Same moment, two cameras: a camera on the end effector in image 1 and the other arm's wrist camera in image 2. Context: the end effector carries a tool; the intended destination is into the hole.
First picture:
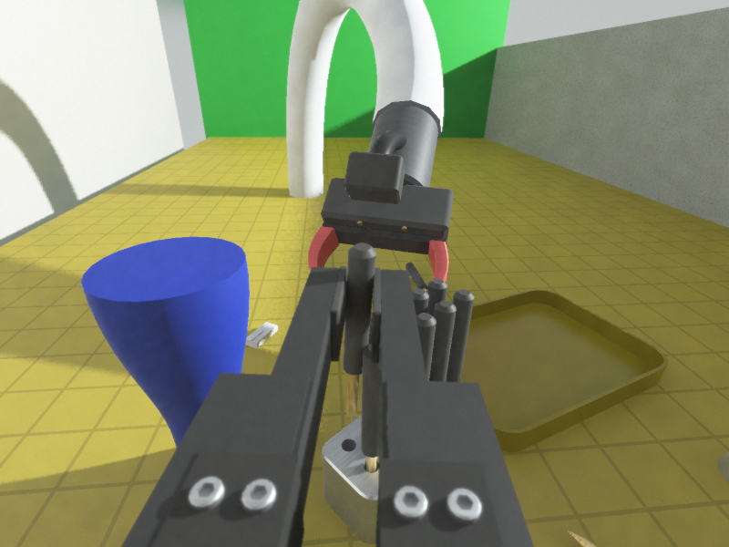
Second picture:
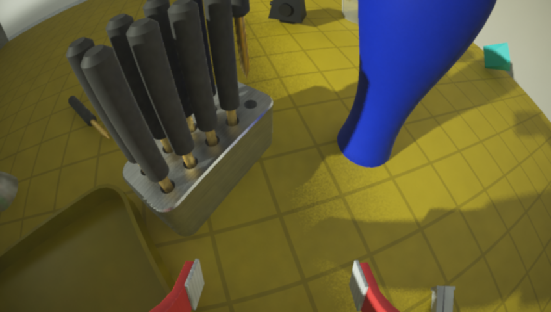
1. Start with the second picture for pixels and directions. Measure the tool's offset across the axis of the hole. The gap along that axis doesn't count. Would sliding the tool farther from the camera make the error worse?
Yes
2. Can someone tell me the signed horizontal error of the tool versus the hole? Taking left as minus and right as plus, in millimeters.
-1.1 mm
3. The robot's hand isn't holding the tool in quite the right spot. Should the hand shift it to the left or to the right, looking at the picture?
It should shift it to the right.
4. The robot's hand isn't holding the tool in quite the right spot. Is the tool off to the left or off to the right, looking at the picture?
It's off to the left.
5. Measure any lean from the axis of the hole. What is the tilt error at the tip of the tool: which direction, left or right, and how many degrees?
Right, 3°
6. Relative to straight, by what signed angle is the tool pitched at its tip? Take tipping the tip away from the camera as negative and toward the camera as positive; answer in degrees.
+4°
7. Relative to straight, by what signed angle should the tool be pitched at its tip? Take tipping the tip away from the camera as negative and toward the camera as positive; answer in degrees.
-4°
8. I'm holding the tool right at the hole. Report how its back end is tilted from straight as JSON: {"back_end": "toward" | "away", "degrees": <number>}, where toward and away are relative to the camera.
{"back_end": "away", "degrees": 4}
